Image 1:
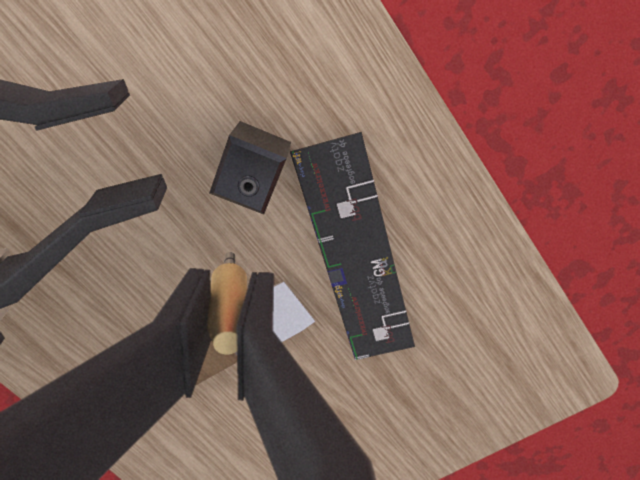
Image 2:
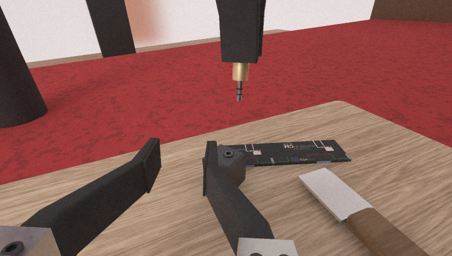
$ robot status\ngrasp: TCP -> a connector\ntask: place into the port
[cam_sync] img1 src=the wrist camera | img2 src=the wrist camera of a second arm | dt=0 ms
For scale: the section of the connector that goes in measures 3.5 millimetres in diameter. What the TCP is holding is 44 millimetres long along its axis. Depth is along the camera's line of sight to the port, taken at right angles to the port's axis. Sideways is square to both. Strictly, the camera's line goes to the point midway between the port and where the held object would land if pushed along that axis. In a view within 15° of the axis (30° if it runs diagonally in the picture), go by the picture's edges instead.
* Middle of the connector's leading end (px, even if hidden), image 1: (230,256)
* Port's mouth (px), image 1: (248,186)
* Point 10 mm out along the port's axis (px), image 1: (244,195)
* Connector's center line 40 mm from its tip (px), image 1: (227,332)
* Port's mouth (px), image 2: (228,153)
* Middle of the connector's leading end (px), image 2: (239,100)
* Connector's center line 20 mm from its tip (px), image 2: (240,69)
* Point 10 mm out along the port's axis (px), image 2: (228,142)
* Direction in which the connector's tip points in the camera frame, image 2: [-0.02, 0.93, 0.37]
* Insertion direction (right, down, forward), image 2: [0.04, 0.86, 0.51]
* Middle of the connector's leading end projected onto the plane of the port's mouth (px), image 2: (238,154)
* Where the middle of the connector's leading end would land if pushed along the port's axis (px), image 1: (249,206)
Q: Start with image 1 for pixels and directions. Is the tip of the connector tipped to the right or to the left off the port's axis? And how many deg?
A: Left, 8.8°
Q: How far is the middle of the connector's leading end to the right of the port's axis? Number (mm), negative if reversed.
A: 3
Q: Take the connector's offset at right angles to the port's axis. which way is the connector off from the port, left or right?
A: right
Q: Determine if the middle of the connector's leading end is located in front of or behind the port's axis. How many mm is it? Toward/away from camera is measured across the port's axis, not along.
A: Behind, 7 mm
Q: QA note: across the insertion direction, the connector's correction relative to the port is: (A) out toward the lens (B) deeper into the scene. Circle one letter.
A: A
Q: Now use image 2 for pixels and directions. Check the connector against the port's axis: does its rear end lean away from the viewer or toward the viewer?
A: Away
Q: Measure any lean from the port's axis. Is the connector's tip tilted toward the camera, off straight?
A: Yes.
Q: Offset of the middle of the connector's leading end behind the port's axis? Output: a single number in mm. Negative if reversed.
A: -1
